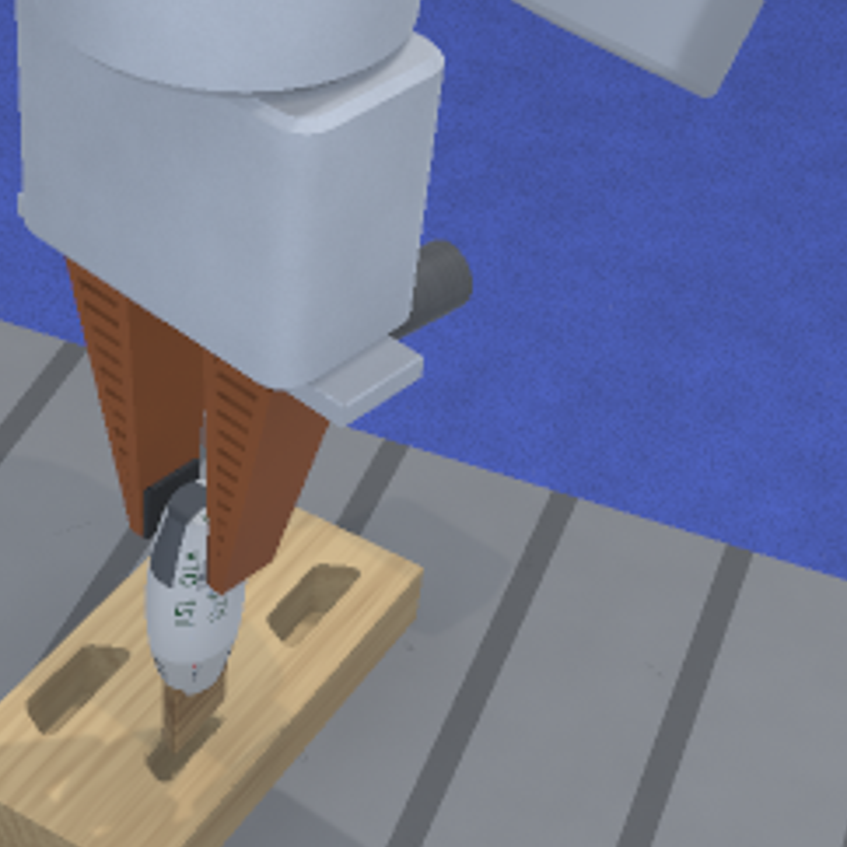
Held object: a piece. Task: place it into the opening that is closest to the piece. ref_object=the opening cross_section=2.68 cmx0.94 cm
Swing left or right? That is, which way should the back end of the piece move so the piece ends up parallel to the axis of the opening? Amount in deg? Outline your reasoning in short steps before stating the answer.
Leading end at [190, 722]
50 mm back along its center line: [196, 585]
If it were straight, that would be at [196, 585]
The difference has a component of 0.0 px left
At about 4.15 px/mm, that's 0.0 / 4.15 = 0.0 mm
Its back end leans asin(0.0 / 50) = 0° that way
So: 0 degrees

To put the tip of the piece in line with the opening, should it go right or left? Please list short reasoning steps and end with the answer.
Leading end at [190, 722], opening at [180, 741]
Gap along the axis ≈ 4.6 mm
Pushed straight in, it lands at [189, 734]
Its miss has a component of 8.5 px right
Scale that way ≈ 3.83 px/mm
Offset = 8.5 / 3.83 = 2.2 mm
So: left

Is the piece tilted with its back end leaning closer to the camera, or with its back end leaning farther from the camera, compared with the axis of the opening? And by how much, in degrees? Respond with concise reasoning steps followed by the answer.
If it were straight, the piece would be seen about 41° from end-on
It's seen about 41° from end-on
Its back end leans 41 - 41 = 0°
So: 0 degrees

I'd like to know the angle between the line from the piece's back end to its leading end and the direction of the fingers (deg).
0 degrees

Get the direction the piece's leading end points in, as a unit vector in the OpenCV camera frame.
[-0.06, 0.67, 0.74]

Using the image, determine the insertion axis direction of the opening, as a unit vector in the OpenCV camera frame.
[-0.06, 0.67, 0.74]
